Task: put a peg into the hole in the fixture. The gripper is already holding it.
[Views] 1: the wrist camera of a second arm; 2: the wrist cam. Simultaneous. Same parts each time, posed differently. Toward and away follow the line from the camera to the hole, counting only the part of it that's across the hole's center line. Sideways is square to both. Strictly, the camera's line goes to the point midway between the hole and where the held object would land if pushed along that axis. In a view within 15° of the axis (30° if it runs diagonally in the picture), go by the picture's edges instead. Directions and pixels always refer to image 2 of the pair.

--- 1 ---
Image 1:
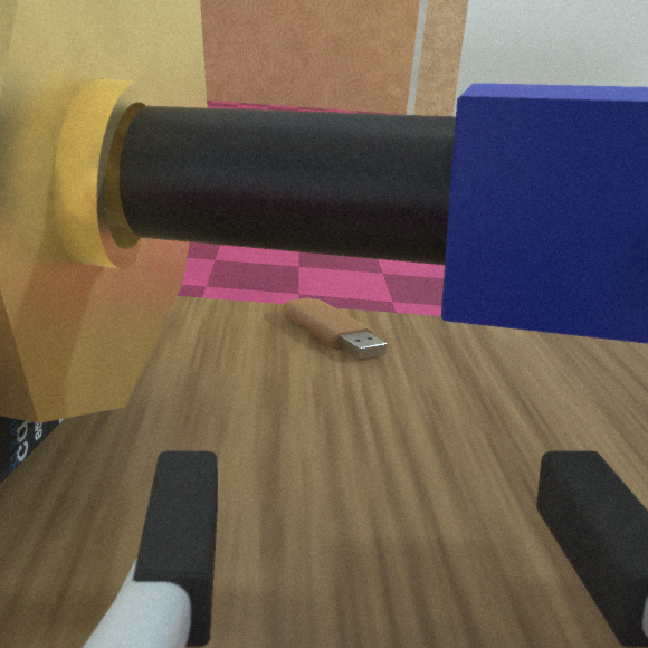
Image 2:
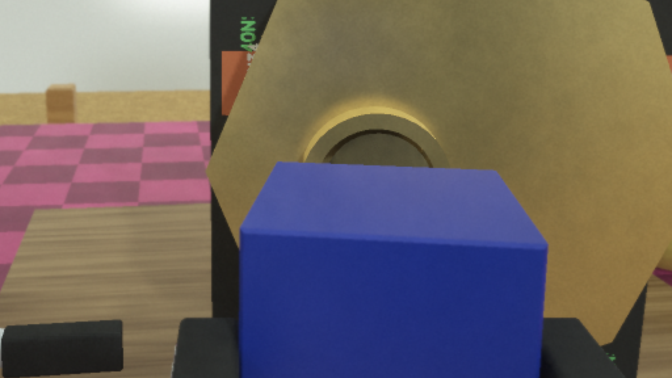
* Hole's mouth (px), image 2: (375, 187)
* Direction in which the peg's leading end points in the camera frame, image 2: [0.15, -0.15, 0.98]

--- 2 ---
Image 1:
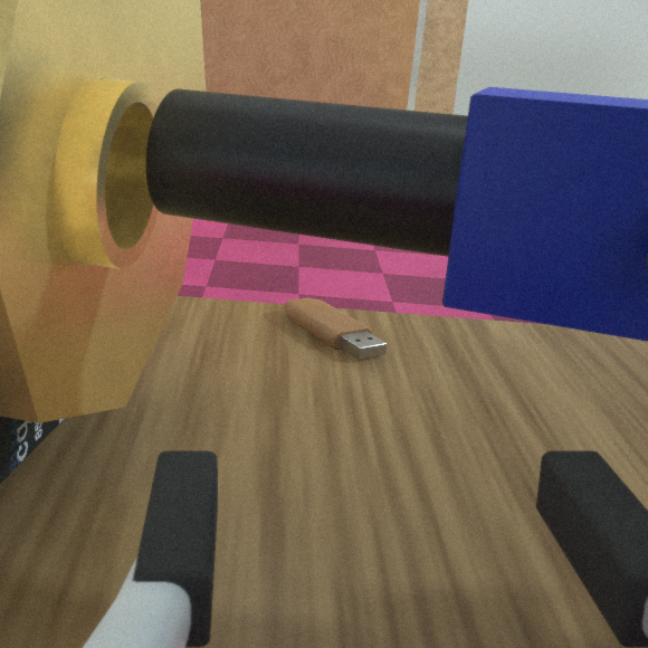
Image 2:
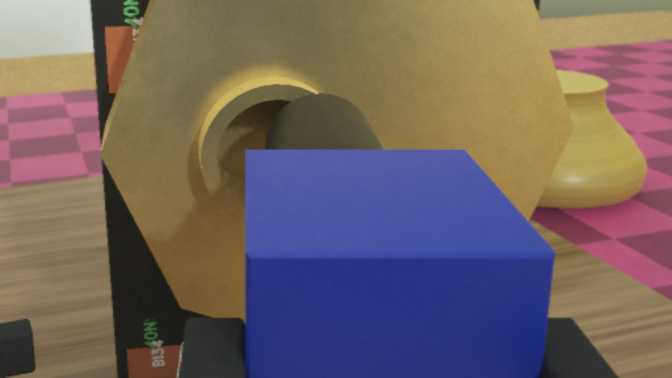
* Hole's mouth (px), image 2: (275, 157)
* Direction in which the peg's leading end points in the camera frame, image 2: [0.00, -0.26, 0.97]

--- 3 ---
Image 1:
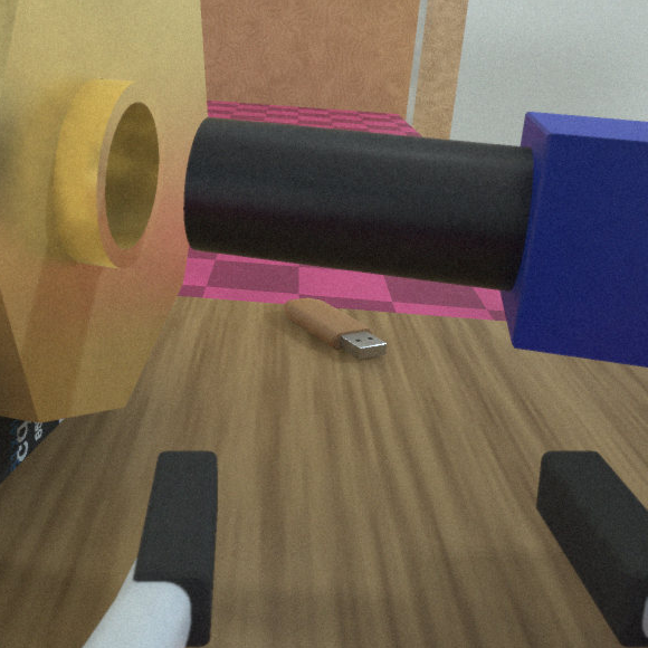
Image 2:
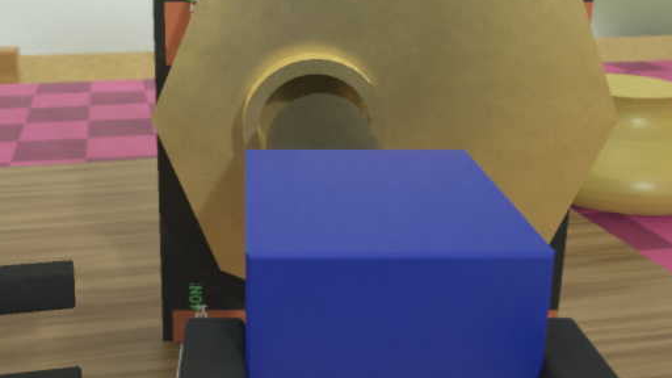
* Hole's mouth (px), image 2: (314, 129)
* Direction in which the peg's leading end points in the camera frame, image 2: [0.00, -0.26, 0.97]

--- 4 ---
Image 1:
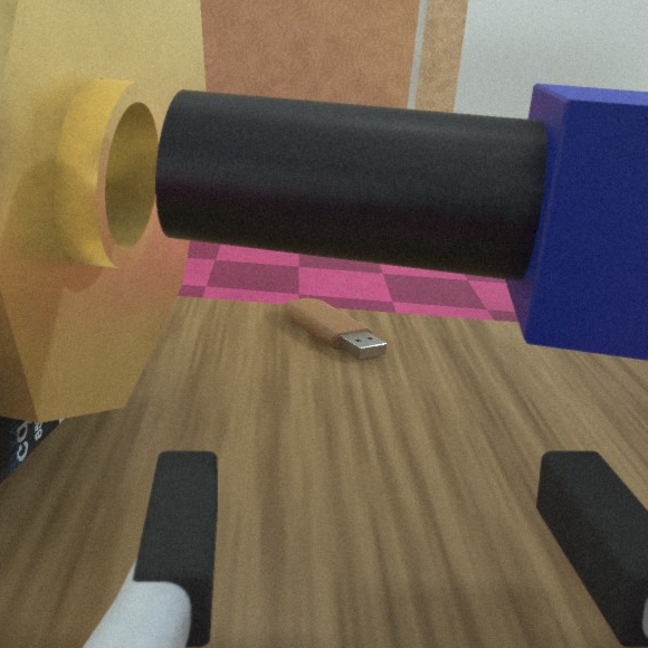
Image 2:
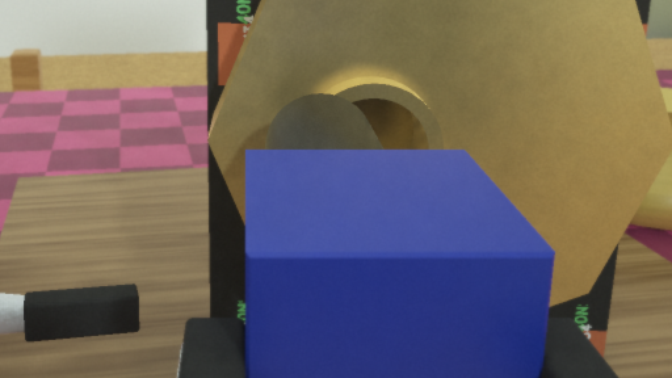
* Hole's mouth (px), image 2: (371, 153)
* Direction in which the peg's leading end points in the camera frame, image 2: [0.00, -0.26, 0.97]

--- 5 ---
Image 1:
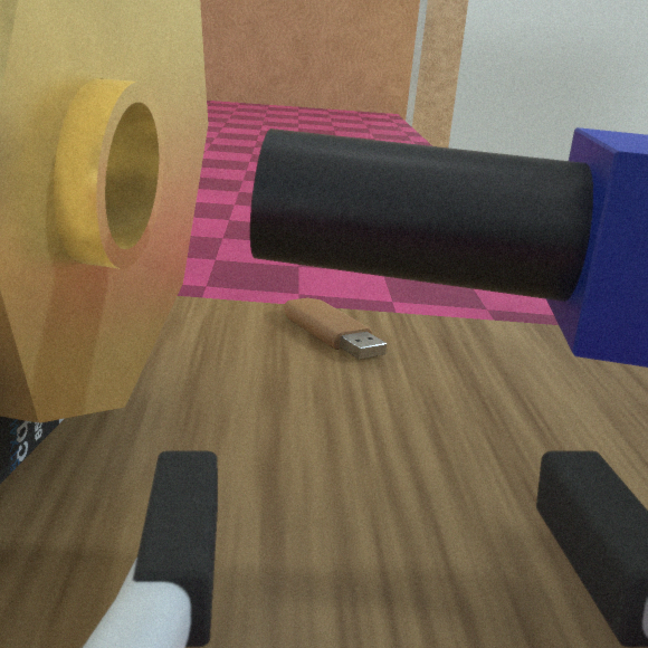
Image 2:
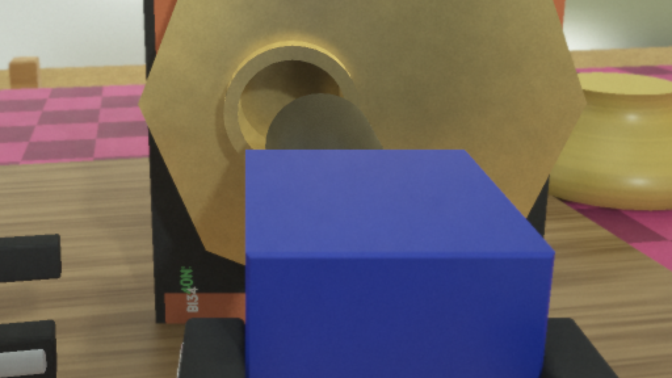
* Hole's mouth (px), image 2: (291, 113)
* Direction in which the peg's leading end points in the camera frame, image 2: [0.00, -0.26, 0.97]
